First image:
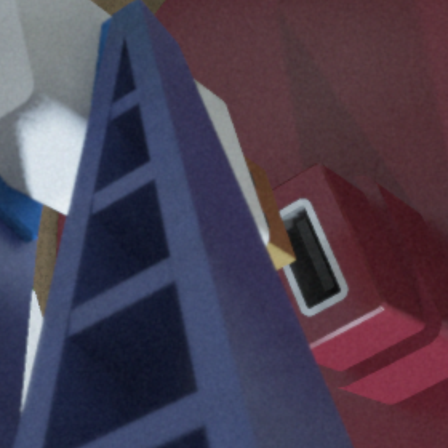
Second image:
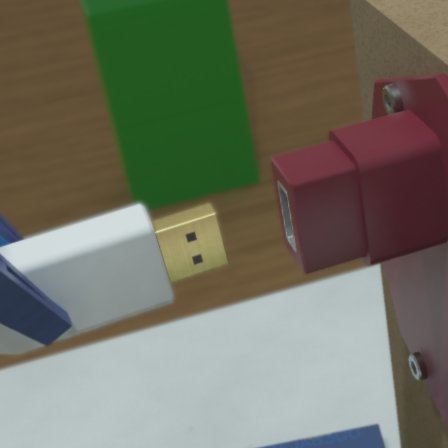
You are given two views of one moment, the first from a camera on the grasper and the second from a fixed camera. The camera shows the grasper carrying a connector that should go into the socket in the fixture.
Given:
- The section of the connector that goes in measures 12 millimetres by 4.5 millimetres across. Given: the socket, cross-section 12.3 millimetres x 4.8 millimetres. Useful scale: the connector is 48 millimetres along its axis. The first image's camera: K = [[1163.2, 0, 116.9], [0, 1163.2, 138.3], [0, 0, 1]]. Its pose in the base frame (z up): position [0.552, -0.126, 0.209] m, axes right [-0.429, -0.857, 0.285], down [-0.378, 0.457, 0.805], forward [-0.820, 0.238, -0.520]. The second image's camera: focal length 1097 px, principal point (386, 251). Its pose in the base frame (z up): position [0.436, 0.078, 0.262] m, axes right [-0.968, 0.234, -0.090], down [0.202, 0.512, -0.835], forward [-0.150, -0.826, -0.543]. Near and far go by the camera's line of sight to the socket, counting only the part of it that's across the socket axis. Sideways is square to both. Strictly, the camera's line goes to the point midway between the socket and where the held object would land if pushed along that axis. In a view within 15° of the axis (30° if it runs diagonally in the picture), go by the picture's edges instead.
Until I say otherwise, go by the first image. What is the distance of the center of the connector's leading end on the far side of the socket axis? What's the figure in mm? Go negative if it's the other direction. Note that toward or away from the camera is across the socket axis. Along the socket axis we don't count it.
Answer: -0.6

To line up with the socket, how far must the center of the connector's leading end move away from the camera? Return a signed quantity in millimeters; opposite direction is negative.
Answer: 0.6

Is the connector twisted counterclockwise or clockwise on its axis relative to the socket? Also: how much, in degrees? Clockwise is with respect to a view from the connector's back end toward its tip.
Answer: clockwise, 3 degrees

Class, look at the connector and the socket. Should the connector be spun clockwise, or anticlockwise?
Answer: anticlockwise

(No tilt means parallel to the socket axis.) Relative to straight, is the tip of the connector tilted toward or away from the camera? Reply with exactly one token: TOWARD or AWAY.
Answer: TOWARD

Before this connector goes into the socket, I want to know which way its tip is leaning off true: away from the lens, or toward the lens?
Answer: Toward the lens

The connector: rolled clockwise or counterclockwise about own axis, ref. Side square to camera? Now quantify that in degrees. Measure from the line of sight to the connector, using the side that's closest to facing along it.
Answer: clockwise, 34 degrees

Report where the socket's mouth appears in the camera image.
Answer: (305, 256)

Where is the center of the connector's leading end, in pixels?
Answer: (263, 222)

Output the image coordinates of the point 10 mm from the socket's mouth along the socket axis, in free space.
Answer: (268, 236)

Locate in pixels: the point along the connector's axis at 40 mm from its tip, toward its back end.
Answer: (46, 85)

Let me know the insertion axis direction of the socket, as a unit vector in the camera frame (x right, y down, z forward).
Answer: [0.56, 0.30, 0.77]

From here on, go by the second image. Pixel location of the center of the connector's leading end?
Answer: (220, 233)

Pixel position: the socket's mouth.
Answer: (287, 216)

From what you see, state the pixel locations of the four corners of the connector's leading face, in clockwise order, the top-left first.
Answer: (210, 201), (216, 213), (229, 263), (223, 251)

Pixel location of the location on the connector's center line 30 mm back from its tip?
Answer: (65, 283)

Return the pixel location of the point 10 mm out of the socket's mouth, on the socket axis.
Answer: (237, 230)

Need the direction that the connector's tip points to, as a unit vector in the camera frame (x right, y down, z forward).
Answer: [0.92, -0.31, 0.24]

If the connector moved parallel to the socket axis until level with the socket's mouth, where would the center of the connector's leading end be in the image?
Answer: (285, 214)

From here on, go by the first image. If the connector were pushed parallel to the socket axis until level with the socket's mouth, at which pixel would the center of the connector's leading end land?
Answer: (314, 249)
